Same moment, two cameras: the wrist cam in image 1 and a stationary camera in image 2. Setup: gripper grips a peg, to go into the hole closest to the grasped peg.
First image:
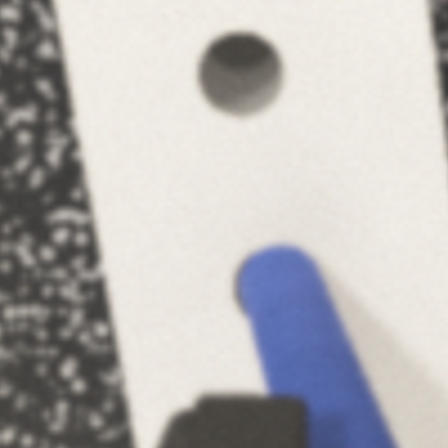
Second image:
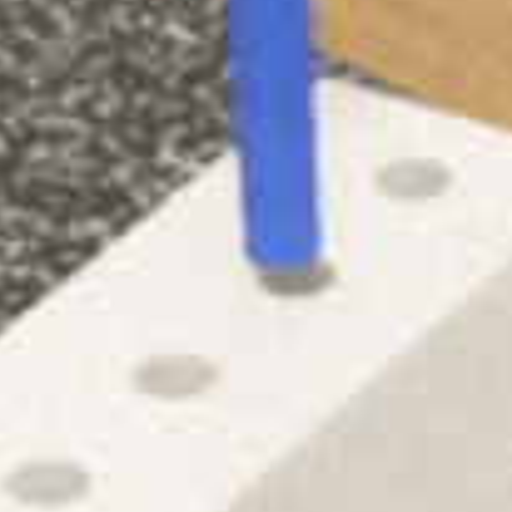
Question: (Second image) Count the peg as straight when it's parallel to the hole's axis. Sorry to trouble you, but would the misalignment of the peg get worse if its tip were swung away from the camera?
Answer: No
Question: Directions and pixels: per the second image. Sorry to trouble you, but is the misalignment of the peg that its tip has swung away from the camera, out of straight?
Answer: No
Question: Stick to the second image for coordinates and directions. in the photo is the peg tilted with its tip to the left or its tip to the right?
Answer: right
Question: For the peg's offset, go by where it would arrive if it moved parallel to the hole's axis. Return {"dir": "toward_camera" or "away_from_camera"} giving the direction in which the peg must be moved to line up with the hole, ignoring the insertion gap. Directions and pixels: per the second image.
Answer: {"dir": "away_from_camera"}
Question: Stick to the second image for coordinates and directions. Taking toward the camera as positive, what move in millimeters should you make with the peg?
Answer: -0.7 mm
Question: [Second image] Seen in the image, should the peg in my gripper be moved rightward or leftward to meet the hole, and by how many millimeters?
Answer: Rightward, 1.4 mm
